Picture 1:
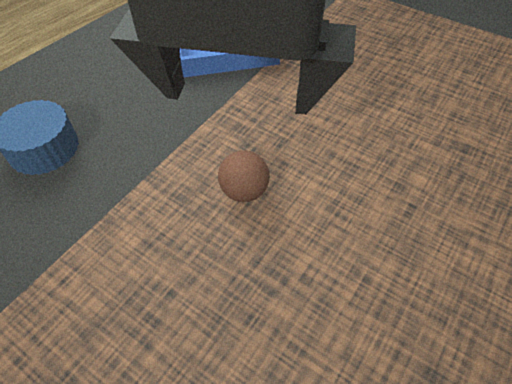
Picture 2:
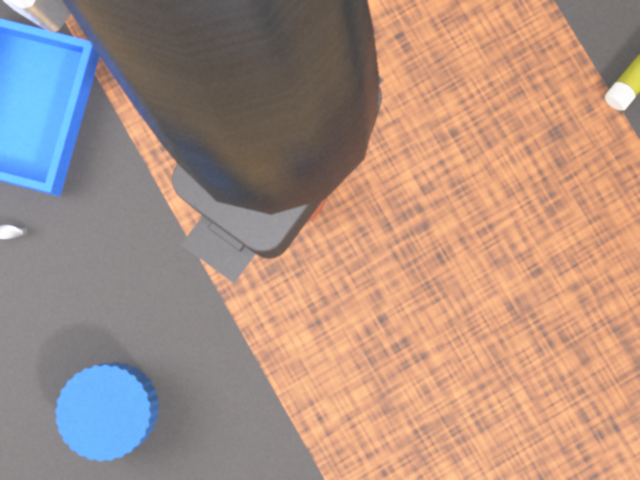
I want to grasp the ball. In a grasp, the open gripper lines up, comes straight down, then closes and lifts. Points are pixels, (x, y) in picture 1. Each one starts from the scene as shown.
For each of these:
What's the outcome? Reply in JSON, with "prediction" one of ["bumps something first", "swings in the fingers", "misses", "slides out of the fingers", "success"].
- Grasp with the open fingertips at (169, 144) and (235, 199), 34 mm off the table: {"prediction": "misses"}
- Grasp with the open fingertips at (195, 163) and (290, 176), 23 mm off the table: {"prediction": "success"}
